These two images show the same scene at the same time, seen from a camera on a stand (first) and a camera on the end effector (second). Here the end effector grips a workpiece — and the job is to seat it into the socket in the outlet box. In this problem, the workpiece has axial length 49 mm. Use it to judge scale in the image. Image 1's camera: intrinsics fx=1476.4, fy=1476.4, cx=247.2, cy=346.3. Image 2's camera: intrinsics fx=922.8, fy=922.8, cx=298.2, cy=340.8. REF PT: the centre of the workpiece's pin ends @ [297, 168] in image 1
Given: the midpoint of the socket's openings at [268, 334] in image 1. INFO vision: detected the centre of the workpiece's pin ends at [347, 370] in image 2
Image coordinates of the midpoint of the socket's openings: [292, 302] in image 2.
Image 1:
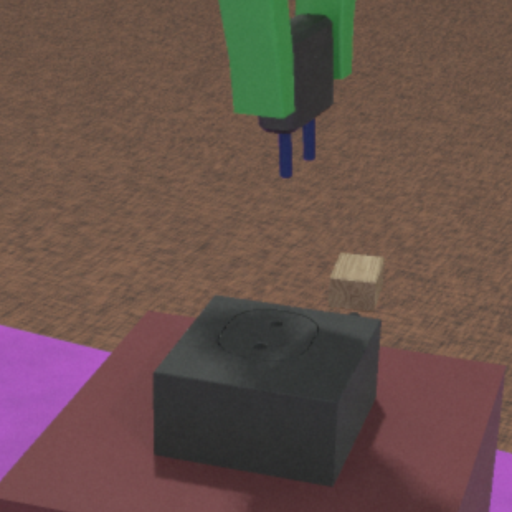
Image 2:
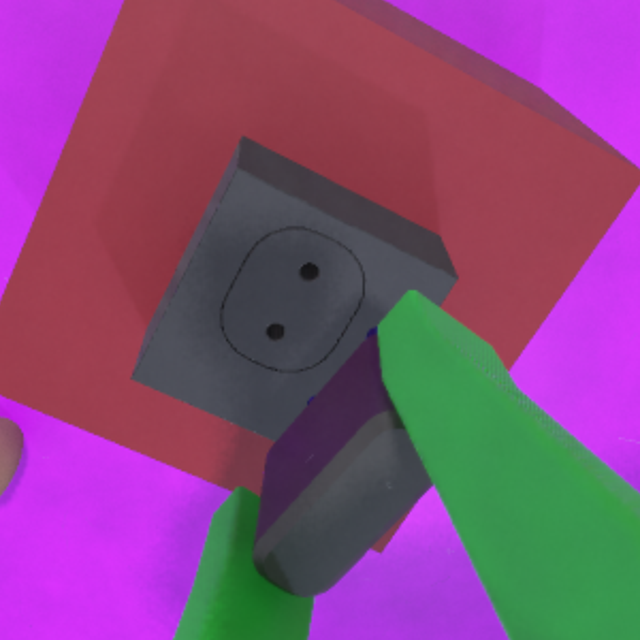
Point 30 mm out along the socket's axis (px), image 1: [271, 255]
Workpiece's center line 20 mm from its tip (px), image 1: [296, 110]
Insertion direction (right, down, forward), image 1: [-0.02, 0.89, 0.45]
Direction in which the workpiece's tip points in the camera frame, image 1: [0.04, 0.90, 0.43]
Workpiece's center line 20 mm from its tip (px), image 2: [347, 420]
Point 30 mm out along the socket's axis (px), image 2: [292, 356]
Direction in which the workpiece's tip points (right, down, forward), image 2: [0.04, -0.42, 0.91]
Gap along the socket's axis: 56.9 mm
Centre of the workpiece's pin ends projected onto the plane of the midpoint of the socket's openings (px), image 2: [333, 264]
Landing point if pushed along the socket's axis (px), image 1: [291, 319]
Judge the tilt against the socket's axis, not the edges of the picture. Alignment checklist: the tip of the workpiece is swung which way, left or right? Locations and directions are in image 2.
right
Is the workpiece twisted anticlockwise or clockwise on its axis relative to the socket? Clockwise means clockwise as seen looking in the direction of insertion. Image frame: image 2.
Clockwise
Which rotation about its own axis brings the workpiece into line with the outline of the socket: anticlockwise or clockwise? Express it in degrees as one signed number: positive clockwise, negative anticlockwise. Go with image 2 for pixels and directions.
-9.3
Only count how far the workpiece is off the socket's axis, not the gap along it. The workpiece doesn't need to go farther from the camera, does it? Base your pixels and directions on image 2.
Yes, it does.
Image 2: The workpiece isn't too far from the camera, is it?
No, it isn't.
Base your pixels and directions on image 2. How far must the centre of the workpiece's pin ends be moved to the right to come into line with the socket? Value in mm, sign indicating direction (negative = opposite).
-11.3
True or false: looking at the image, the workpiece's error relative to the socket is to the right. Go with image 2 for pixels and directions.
True
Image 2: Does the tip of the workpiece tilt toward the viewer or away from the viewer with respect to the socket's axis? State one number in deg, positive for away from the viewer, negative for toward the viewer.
1.7
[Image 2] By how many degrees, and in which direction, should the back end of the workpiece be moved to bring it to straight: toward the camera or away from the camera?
1.7°, away from the camera
